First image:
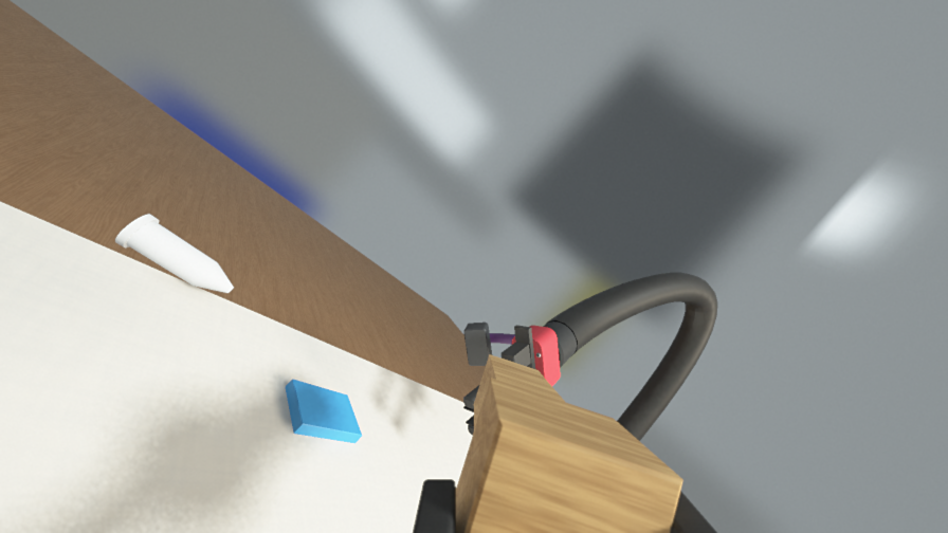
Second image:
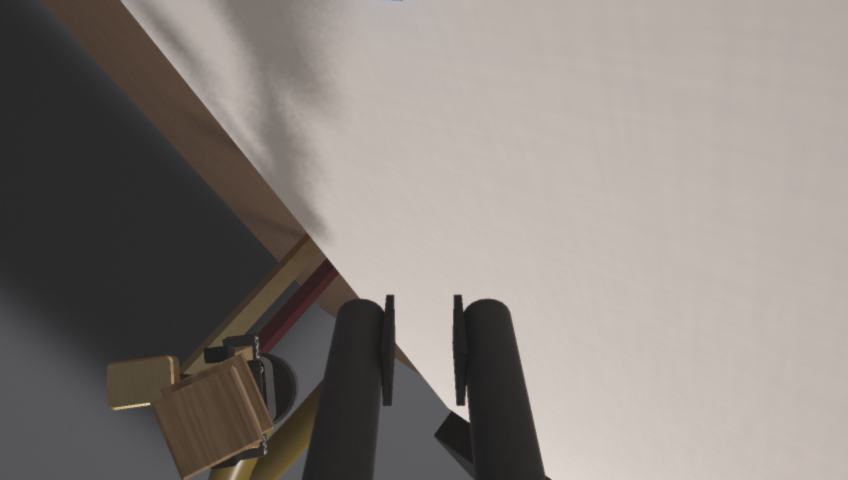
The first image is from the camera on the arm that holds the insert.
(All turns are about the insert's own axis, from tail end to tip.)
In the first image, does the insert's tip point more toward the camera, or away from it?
Away
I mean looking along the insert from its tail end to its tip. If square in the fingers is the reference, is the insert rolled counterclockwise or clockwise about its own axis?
Clockwise
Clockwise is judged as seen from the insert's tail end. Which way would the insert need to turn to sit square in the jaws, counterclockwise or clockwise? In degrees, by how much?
Counterclockwise, 18.1°
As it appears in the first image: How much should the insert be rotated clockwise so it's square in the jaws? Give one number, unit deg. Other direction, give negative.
-18.1
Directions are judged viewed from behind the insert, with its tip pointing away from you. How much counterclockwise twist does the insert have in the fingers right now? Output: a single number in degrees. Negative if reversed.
-18.1
